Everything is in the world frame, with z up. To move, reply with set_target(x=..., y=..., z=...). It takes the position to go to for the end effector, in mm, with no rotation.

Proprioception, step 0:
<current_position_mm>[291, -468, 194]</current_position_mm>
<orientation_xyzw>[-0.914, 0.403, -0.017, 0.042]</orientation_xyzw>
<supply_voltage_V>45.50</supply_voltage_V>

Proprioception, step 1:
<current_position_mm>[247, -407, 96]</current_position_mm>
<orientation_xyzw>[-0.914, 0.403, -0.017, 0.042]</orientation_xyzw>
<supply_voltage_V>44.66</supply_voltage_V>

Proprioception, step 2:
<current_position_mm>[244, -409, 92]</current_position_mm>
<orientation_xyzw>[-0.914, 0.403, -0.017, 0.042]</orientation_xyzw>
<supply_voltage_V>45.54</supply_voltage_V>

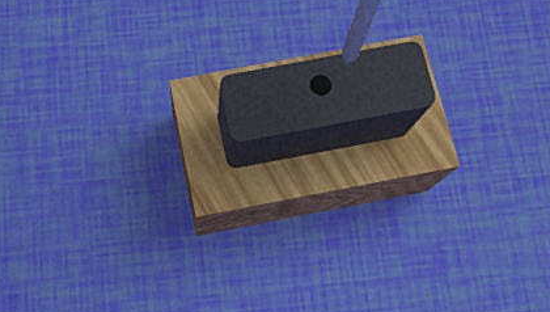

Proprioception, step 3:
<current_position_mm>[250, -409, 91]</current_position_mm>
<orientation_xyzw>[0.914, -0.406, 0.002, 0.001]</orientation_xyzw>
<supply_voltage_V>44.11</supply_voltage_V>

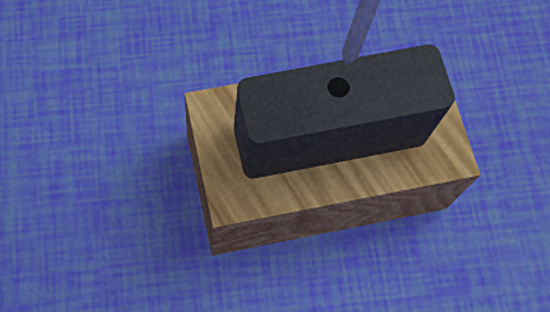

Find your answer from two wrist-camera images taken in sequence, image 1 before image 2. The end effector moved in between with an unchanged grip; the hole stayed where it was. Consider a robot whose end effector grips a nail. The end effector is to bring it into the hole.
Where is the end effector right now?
[250, -409, 91]

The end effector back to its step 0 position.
set_target(x=291, y=-468, z=194)

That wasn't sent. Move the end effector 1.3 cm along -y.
set_target(x=250, y=-422, z=91)

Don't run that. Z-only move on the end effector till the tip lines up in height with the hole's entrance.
set_target(x=250, y=-409, z=74)
